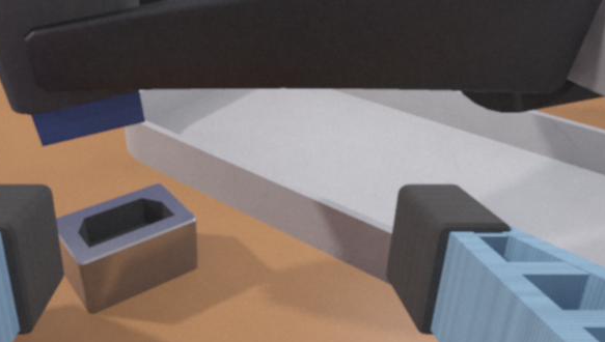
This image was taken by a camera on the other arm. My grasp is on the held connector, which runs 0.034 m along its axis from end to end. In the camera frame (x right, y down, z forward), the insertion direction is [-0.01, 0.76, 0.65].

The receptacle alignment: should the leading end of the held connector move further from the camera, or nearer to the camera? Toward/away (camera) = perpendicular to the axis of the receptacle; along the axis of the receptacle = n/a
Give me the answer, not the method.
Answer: nearer

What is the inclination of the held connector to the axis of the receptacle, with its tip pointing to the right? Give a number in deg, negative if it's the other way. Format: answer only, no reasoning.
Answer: 5

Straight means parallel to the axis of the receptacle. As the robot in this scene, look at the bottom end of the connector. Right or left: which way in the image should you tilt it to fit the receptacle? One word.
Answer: left

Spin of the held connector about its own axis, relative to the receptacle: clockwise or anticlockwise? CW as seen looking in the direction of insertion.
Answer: clockwise

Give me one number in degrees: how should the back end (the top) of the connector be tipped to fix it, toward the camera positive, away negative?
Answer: -5°

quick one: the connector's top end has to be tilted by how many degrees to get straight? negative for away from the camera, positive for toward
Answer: -5°

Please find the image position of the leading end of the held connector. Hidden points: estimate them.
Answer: x=90, y=121

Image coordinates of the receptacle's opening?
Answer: x=123, y=219

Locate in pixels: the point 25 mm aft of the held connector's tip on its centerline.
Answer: x=59, y=7

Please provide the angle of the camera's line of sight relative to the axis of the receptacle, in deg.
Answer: 53 degrees

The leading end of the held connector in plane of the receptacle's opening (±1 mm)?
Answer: no

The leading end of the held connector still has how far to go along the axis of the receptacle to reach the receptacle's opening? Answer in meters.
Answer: 0.0241 m

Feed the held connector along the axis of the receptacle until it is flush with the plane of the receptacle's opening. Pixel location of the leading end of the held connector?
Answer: x=105, y=209
